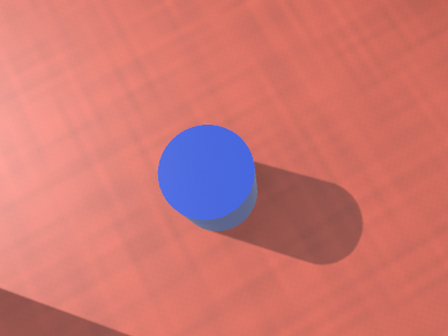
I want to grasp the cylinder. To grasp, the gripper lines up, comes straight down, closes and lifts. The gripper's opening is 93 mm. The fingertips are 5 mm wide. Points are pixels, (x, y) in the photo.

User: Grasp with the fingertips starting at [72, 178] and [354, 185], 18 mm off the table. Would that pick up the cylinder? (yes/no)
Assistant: yes
